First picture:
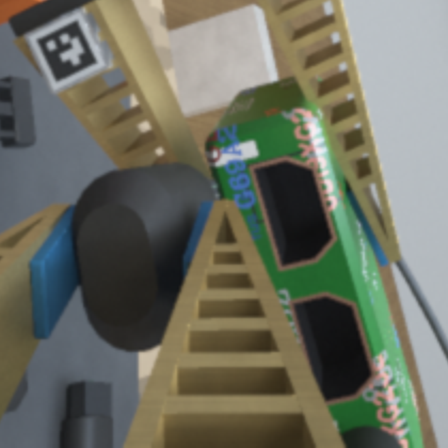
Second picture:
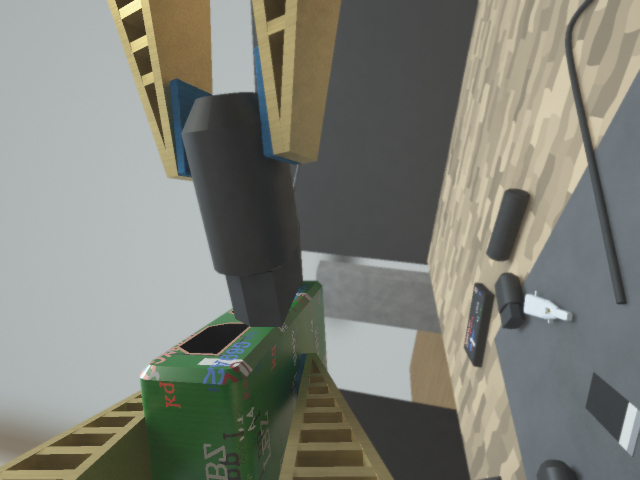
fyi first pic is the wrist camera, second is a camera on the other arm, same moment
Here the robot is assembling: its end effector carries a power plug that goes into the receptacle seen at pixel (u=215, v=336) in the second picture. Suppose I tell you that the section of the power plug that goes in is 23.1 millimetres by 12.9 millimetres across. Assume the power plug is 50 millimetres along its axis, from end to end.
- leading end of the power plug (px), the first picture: [196, 225]
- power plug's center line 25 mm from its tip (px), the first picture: [163, 241]
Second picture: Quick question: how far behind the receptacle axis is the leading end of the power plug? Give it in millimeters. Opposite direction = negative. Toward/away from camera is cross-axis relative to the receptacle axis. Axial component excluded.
-14.1
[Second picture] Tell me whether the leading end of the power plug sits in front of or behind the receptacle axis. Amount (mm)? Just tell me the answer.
14.1 mm in front
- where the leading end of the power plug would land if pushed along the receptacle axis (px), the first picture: [206, 205]
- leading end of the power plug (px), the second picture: [269, 302]
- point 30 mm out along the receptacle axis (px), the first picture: [285, 268]
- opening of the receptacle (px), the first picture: [295, 210]
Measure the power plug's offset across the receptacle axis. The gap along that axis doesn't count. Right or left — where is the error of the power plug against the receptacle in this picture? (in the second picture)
Right
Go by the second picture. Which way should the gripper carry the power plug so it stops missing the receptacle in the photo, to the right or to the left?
It should carry it to the left.
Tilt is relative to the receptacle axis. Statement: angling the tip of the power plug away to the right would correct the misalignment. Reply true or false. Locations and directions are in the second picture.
false
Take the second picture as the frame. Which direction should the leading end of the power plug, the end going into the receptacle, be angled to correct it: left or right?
left
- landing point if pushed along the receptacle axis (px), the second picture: [272, 347]
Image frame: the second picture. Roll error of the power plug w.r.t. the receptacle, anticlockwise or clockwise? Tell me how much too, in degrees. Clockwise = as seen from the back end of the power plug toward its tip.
1.0 degrees anticlockwise
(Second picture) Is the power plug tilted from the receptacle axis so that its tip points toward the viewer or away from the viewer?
away
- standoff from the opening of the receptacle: 12.2 mm
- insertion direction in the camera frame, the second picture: [0.06, 0.99, 0.09]
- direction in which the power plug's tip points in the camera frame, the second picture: [0.13, 0.93, 0.34]
